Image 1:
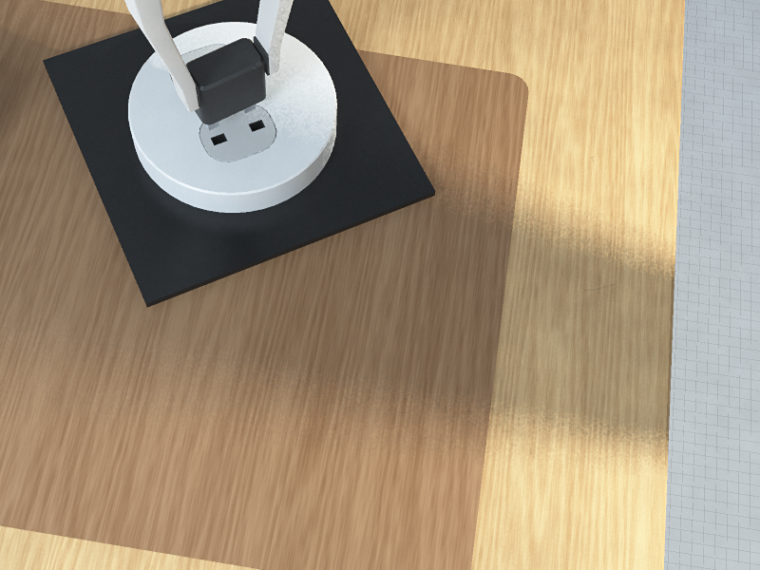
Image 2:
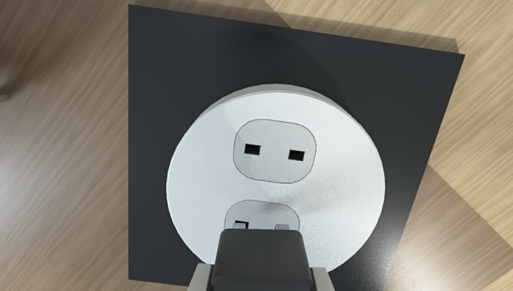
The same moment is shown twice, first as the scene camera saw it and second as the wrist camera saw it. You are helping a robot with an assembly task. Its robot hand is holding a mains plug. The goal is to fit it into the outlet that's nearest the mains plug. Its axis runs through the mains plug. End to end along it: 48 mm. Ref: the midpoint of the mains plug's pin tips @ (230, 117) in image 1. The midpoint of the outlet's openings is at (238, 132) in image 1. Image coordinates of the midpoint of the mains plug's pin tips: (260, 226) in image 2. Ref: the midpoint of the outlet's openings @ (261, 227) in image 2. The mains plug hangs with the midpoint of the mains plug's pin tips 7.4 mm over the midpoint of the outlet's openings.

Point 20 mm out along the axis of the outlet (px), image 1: (235, 111)
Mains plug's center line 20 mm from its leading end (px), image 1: (228, 95)
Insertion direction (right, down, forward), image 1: [-0.05, 0.44, 0.90]
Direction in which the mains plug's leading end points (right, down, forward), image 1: [-0.05, 0.45, 0.89]
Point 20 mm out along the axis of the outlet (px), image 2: (261, 252)
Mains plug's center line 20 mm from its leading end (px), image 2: (261, 251)
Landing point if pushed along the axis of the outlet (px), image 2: (260, 218)
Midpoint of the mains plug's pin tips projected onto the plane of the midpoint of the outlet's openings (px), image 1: (231, 125)
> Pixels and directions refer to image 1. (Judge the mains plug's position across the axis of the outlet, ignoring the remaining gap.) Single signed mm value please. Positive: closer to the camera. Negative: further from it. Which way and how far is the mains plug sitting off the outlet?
-5.0
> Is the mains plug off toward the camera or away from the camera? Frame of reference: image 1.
away from the camera
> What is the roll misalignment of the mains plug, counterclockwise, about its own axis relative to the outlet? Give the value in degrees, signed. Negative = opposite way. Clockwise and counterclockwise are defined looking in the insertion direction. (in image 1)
6
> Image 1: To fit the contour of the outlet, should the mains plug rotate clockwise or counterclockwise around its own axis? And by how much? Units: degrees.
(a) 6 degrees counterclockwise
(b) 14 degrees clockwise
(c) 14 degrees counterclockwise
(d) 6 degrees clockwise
d
